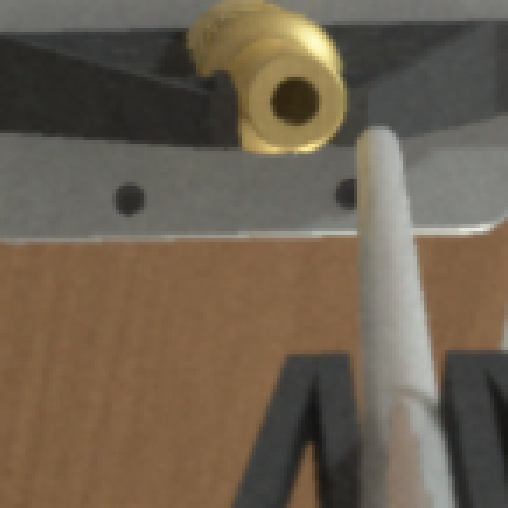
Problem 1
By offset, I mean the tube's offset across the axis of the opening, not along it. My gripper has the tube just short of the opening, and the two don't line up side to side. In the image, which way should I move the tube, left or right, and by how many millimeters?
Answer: Left, 7.4 mm
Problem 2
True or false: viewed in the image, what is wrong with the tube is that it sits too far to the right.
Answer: True
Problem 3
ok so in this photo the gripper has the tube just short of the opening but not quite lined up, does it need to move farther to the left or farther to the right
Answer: farther to the left
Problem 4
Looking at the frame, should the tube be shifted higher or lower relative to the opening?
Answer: Higher
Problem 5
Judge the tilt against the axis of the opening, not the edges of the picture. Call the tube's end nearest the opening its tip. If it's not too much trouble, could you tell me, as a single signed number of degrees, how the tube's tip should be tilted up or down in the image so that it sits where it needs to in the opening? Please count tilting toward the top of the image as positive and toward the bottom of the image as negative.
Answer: -3°
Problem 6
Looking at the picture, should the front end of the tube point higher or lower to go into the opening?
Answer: lower
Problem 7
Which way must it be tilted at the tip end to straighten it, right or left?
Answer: left
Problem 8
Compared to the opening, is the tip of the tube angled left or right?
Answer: Right.
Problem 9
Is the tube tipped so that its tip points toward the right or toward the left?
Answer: Its tip points toward the right.
